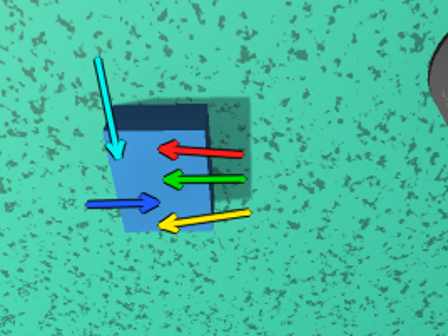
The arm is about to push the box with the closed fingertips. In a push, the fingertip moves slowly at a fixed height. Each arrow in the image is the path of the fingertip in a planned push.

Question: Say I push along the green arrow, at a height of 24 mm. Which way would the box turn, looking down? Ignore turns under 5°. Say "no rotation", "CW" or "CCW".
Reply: no rotation
